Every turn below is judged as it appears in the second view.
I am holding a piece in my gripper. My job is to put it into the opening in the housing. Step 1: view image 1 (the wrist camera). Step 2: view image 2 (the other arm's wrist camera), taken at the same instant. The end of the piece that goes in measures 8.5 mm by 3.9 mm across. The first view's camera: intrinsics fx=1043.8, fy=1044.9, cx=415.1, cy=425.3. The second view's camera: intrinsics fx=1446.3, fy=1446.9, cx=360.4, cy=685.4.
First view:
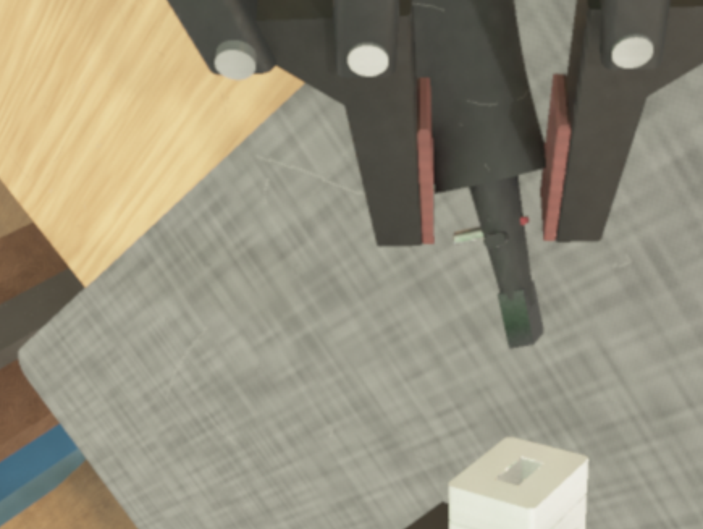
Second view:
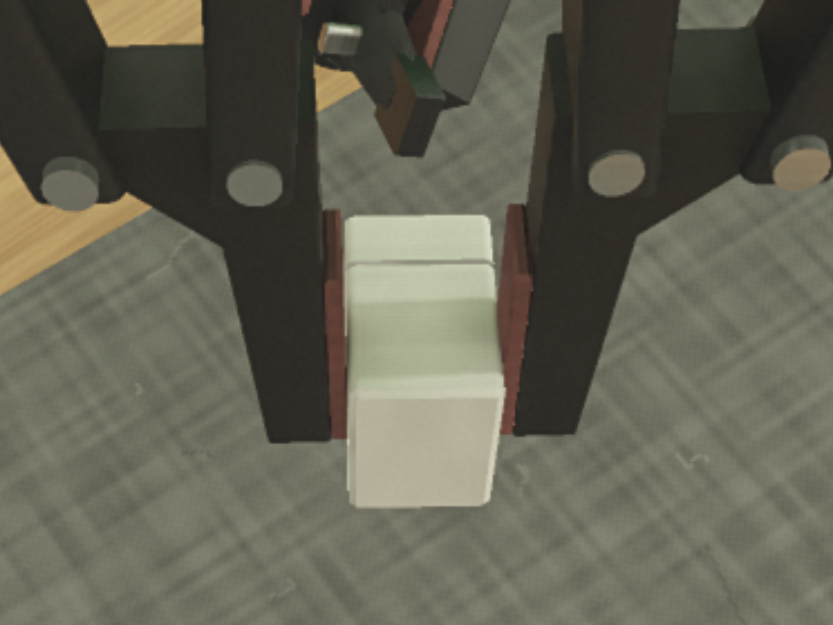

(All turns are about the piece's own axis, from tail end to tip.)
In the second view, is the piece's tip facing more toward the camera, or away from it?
Toward

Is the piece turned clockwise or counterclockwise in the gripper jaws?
Counterclockwise
